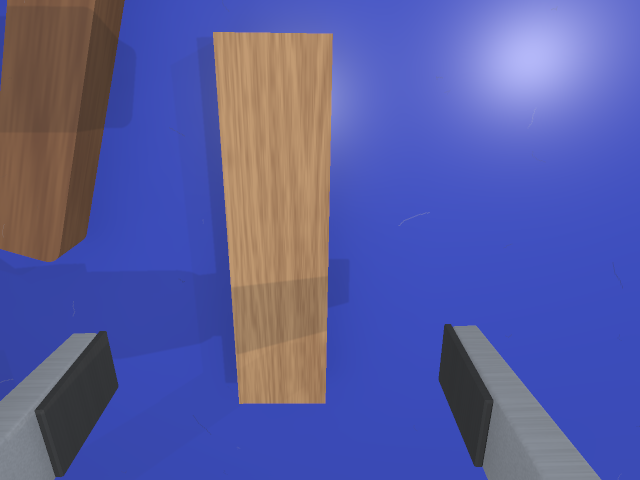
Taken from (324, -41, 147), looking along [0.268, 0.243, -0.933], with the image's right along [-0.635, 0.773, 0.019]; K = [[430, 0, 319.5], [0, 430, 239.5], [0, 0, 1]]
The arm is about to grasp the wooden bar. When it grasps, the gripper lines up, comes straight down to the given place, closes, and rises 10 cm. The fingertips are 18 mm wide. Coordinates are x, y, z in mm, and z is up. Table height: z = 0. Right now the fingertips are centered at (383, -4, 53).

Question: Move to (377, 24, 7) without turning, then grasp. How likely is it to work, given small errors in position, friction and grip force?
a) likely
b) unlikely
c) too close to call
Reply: c

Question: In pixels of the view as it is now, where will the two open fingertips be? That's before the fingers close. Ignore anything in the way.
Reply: (241, 312) and (470, 307)
